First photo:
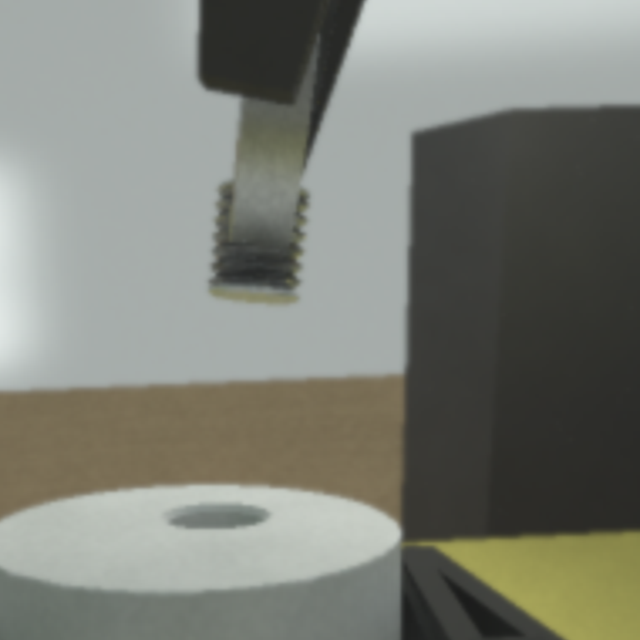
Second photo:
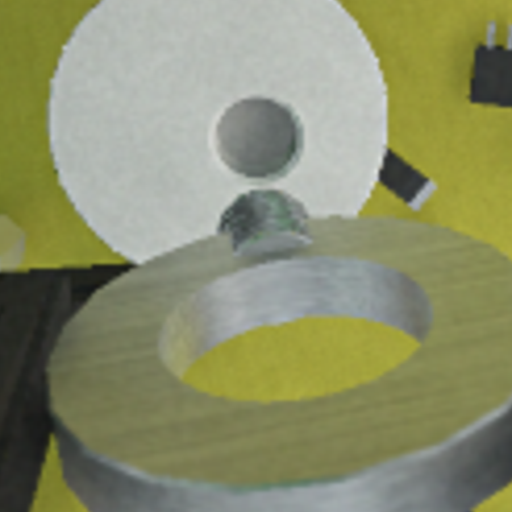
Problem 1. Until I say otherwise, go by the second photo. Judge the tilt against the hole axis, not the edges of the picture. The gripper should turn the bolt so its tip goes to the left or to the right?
So the tip goes to the right.
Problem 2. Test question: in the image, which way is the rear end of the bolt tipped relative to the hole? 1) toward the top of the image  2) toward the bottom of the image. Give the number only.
2
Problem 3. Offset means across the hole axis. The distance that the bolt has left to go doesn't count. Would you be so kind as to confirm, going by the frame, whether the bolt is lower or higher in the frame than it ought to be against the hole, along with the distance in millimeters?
Lower, 4.4 mm
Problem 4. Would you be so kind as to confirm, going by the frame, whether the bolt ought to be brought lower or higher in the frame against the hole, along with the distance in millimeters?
Higher, 4.4 mm
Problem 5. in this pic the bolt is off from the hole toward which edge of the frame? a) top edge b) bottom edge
b
